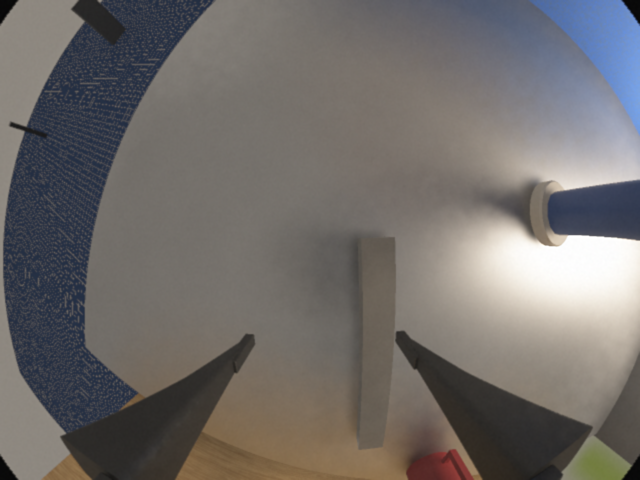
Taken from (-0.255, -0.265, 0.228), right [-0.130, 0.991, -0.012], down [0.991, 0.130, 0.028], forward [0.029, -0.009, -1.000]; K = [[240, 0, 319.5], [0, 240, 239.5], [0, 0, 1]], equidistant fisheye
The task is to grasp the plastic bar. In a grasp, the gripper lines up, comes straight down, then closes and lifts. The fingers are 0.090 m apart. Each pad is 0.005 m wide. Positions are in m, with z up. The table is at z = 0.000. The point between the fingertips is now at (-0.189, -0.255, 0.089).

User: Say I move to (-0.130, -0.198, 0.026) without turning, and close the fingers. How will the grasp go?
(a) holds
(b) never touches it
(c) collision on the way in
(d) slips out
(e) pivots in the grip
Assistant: b

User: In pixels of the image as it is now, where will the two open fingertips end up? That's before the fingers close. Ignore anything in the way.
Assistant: (327, 374) and (417, 366)
